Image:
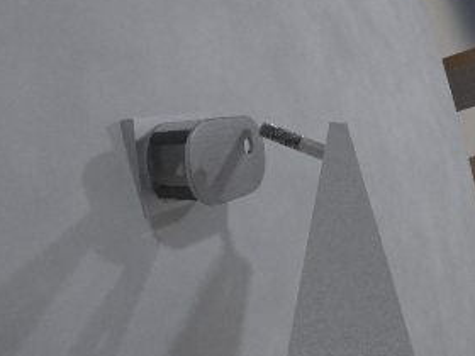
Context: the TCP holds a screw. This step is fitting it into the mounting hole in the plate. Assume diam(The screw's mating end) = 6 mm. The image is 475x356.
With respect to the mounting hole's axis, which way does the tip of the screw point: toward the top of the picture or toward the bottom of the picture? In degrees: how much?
up, 21 deg
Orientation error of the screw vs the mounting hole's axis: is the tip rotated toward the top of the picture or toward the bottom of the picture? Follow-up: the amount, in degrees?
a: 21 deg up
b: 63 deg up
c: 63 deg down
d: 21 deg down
a
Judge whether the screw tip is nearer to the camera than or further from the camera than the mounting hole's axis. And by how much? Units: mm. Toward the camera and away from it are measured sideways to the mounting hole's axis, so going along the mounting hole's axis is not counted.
further, 3.7 mm
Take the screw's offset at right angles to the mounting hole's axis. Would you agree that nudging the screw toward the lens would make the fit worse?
No
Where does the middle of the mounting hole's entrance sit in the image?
(248,145)
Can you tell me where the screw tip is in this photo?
(263,129)
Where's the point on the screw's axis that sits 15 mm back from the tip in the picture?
(295,141)
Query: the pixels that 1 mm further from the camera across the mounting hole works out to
1.5
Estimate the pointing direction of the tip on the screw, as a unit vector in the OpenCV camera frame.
[-0.88, -0.32, 0.36]
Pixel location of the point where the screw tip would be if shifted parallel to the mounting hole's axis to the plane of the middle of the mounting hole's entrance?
(253,129)
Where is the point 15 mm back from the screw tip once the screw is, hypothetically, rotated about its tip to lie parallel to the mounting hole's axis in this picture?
(296,126)
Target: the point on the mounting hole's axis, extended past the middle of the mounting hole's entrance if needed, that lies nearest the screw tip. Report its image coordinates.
(258,144)
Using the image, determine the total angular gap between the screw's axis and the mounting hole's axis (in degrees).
21 deg
